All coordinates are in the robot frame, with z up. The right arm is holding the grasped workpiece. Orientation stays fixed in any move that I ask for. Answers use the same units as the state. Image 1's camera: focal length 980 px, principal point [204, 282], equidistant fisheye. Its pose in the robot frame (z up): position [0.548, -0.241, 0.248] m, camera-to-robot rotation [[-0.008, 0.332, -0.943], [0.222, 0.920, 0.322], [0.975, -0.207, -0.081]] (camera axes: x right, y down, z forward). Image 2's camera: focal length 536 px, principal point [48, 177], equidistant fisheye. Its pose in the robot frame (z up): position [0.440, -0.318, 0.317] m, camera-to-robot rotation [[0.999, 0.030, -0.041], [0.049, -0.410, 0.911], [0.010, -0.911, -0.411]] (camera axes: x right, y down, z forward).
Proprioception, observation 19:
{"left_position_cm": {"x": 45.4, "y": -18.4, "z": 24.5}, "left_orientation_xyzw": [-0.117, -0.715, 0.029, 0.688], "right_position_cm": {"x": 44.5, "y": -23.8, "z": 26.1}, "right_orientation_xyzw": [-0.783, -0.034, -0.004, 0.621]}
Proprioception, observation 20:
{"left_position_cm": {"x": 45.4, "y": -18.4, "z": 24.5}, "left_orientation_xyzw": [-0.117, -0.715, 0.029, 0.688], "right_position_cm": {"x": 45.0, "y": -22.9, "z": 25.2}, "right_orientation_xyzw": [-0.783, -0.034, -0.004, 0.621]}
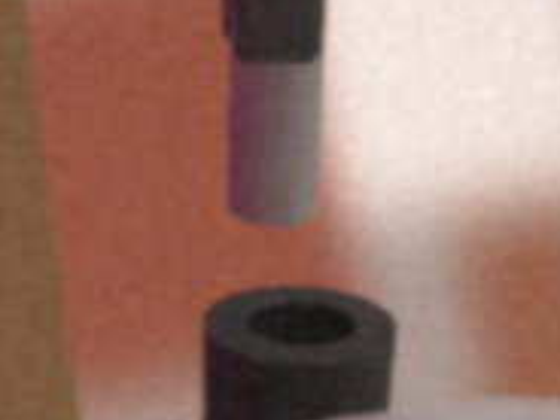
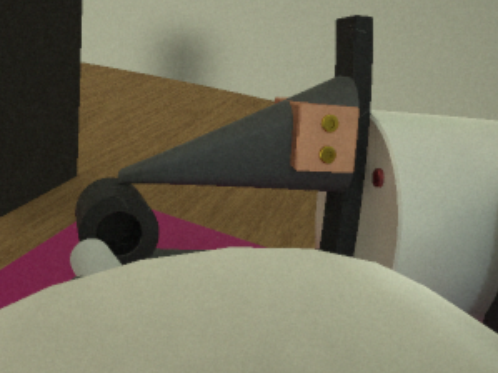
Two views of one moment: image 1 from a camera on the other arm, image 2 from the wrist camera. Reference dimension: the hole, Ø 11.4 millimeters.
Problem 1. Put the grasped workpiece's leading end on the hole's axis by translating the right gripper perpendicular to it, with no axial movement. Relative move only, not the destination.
{"x": 0.8, "y": 0.1, "z": 0.3}
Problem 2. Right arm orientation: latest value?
[-0.783, -0.034, -0.004, 0.621]
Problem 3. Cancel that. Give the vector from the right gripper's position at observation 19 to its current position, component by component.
{"x": 0.5, "y": 0.9, "z": -0.9}
